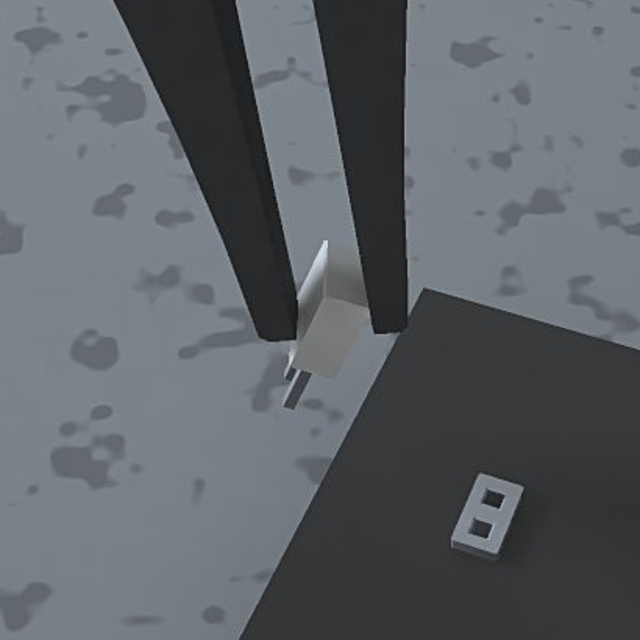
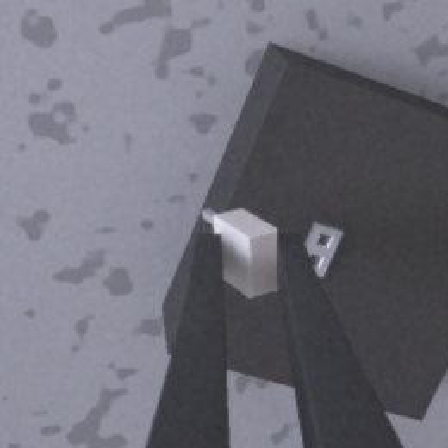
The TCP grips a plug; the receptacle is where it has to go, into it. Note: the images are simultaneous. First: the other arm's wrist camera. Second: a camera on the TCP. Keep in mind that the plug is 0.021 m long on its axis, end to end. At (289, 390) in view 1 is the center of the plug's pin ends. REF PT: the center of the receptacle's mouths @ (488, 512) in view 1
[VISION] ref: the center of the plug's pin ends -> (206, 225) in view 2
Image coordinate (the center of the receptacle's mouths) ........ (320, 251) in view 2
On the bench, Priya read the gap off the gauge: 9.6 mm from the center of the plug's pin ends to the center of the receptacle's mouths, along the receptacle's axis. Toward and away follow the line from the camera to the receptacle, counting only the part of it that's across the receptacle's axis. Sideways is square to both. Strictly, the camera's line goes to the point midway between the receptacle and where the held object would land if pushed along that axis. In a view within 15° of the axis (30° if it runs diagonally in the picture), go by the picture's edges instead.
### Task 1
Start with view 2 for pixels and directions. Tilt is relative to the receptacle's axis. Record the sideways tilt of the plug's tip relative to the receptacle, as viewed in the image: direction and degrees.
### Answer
Left, 21°

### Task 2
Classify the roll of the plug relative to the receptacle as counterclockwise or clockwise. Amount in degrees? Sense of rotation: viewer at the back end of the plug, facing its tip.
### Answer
21° counterclockwise

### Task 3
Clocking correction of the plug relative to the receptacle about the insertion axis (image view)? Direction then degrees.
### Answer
CW 21 deg

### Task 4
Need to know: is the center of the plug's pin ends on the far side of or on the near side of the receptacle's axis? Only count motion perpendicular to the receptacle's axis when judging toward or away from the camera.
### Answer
near side

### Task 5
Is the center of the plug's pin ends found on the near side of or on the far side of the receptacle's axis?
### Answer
near side
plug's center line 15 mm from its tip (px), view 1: (329, 310)
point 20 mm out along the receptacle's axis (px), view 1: (497, 414)
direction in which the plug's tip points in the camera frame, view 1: [-0.40, 0.74, 0.55]
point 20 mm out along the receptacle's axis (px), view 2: (348, 300)
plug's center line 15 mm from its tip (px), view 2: (245, 251)
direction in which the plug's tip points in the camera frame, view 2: [-0.47, -0.13, 0.87]
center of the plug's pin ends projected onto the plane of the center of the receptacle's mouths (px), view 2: (200, 204)
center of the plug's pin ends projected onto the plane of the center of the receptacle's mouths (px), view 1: (291, 436)

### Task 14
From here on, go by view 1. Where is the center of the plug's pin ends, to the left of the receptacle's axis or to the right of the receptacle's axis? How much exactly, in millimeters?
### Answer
26.4 mm left

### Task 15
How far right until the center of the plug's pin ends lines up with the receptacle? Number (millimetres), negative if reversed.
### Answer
26.4

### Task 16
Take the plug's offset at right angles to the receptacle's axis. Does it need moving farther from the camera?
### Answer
No.
